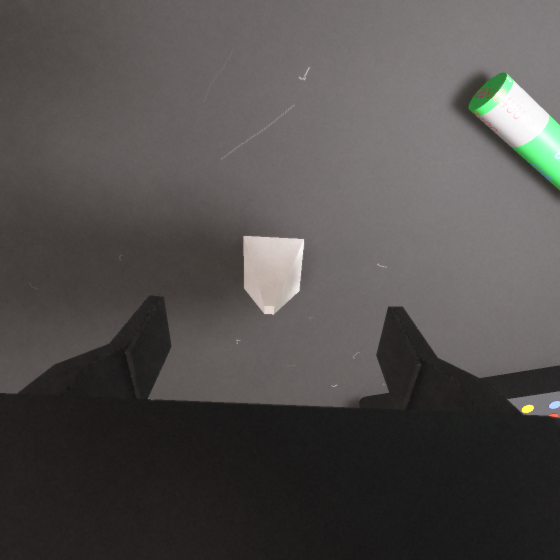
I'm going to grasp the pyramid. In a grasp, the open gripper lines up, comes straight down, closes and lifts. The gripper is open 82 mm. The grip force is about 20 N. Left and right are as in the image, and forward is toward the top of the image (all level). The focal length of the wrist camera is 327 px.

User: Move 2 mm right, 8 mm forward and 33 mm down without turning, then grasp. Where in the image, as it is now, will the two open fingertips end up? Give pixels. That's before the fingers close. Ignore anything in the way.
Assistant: (191, 266) and (369, 274)

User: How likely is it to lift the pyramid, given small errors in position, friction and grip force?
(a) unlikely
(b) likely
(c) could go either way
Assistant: b
